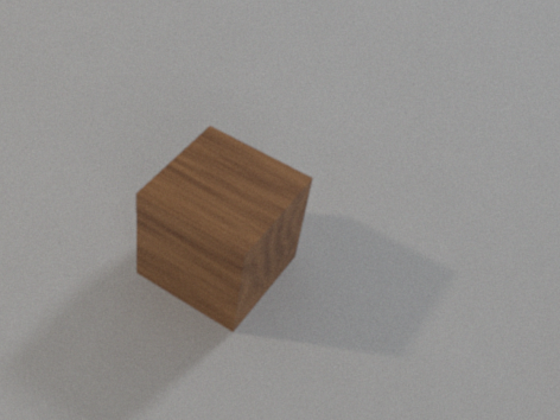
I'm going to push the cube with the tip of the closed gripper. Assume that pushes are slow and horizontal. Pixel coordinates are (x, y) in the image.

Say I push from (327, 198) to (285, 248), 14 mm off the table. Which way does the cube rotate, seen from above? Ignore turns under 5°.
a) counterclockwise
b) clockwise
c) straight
b
